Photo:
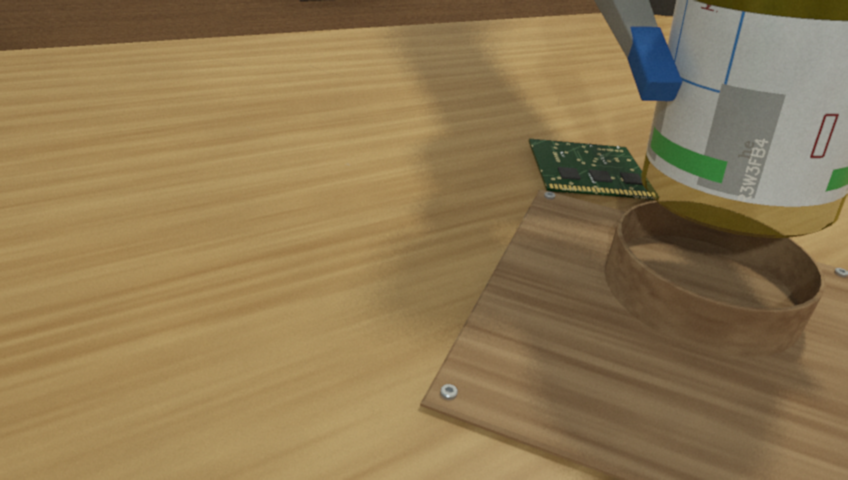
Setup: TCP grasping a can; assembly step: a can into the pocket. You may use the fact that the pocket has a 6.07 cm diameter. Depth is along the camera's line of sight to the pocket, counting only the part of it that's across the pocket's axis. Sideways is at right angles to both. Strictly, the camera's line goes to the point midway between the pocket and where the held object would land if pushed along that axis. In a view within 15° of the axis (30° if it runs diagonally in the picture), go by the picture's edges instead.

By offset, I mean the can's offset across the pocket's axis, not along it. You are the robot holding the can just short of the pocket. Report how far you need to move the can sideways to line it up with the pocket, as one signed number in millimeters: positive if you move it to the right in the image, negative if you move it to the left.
+1 mm
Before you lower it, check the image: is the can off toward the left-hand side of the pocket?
Yes
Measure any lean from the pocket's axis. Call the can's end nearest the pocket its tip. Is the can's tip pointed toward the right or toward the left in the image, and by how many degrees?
Toward the right, 5°
